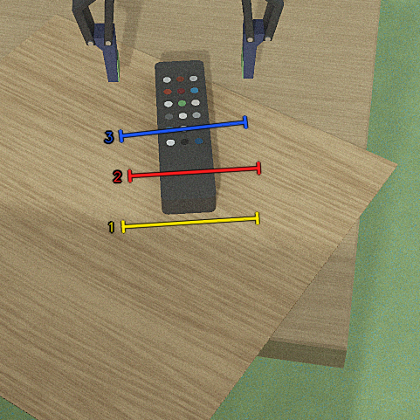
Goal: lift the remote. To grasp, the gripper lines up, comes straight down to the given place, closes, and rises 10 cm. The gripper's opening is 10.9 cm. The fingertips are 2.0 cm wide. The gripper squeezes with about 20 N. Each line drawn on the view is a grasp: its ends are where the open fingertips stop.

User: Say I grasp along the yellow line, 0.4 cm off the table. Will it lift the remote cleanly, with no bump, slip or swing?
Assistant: No.
